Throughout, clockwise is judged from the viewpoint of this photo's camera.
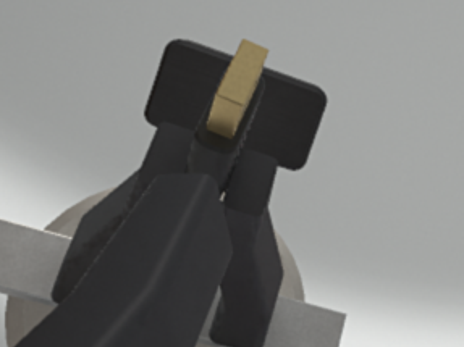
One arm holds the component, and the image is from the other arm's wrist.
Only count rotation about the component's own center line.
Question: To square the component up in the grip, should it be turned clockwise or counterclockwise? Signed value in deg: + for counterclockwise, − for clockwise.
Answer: 4
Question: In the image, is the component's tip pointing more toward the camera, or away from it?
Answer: toward
